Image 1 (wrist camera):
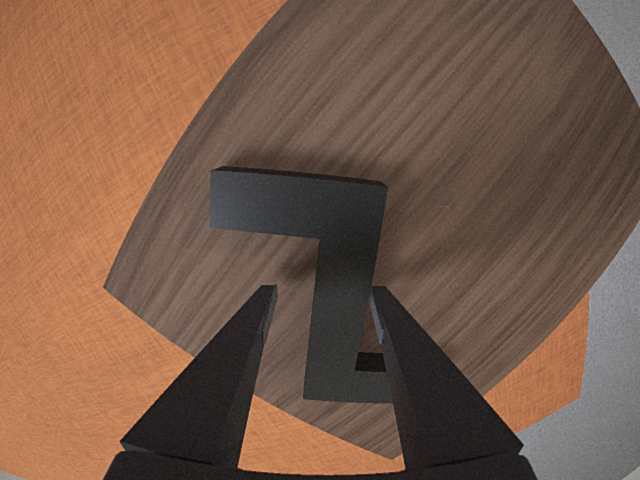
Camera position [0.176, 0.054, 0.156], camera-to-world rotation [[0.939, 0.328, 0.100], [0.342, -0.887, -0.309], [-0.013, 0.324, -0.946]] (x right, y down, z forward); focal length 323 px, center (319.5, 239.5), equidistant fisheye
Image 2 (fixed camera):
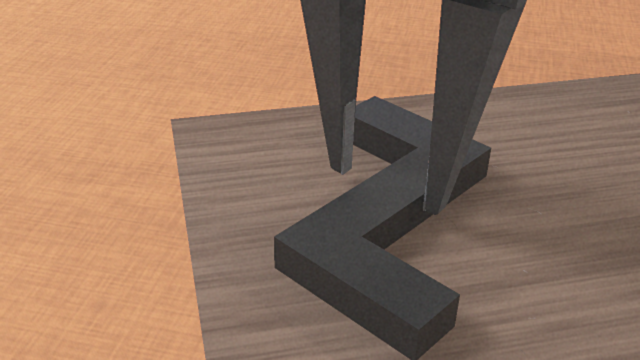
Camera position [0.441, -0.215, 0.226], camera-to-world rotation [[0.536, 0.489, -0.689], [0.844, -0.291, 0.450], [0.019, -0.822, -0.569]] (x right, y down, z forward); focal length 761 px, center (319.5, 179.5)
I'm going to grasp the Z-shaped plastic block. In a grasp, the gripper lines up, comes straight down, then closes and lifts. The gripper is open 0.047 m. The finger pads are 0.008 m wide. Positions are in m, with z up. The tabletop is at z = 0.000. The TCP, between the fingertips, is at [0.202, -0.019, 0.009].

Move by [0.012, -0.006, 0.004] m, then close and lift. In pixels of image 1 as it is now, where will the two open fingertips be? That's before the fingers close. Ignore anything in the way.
[295, 310] and [385, 310]

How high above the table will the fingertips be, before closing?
0.013 m

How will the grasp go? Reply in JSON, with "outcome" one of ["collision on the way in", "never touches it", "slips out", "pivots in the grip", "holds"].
{"outcome": "holds"}
